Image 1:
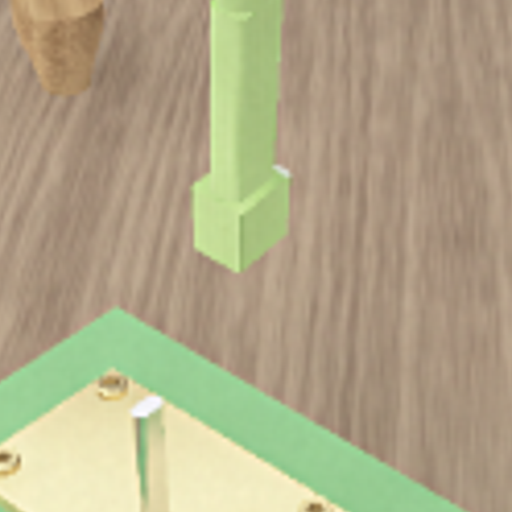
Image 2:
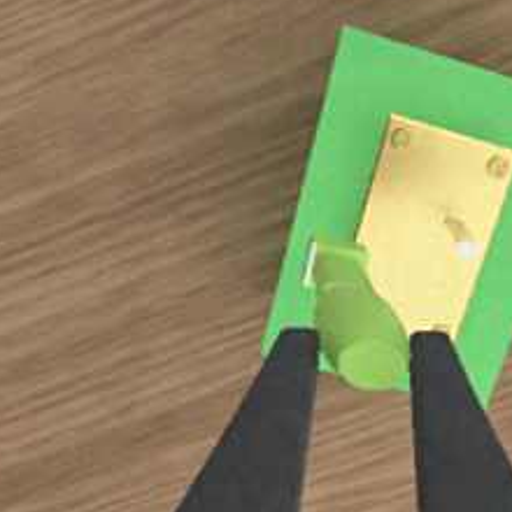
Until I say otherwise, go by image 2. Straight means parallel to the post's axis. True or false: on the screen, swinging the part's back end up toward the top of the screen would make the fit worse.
True
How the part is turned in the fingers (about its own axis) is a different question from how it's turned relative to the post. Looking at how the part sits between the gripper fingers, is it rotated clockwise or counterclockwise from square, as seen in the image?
Clockwise
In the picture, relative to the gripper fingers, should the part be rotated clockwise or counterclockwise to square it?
It should be rotated counterclockwise.
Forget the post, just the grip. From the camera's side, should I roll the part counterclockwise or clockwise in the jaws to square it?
counterclockwise
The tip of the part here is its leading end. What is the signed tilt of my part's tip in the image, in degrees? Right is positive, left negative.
-5°
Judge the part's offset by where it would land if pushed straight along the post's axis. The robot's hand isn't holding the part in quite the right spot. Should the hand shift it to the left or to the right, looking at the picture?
It should shift it to the right.
